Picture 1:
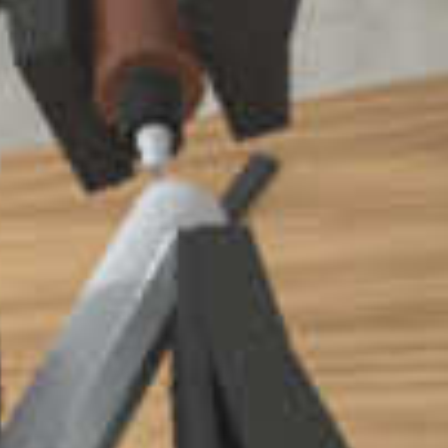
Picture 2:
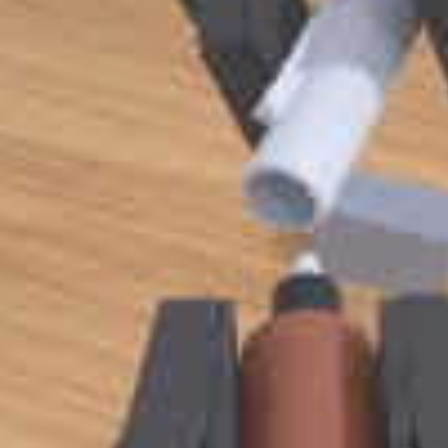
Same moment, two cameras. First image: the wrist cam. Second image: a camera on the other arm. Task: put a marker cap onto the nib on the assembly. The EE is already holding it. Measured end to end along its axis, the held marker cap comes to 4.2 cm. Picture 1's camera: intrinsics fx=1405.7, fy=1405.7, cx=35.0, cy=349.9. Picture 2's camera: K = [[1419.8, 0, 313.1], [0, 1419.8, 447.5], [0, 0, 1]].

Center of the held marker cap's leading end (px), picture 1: (183, 217)
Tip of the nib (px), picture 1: (156, 170)
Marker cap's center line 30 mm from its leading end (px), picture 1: (74, 412)
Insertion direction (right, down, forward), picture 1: [0.01, -0.72, 0.70]
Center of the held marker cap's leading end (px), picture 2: (280, 200)
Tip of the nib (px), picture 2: (306, 262)
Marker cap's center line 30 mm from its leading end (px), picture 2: (372, 33)
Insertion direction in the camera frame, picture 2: [0.01, 0.73, -0.69]
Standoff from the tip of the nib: 10 mm
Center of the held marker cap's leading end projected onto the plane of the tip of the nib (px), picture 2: (280, 258)
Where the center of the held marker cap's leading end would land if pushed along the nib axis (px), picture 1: (177, 159)
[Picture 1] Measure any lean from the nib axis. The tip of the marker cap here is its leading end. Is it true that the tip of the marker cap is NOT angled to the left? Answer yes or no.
yes
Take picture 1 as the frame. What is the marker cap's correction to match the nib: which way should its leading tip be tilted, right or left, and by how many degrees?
Left, 23.5 degrees
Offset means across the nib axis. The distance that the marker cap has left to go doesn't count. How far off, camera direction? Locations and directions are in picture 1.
1 mm too close to the camera.
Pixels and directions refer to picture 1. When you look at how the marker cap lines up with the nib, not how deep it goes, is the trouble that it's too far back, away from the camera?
No
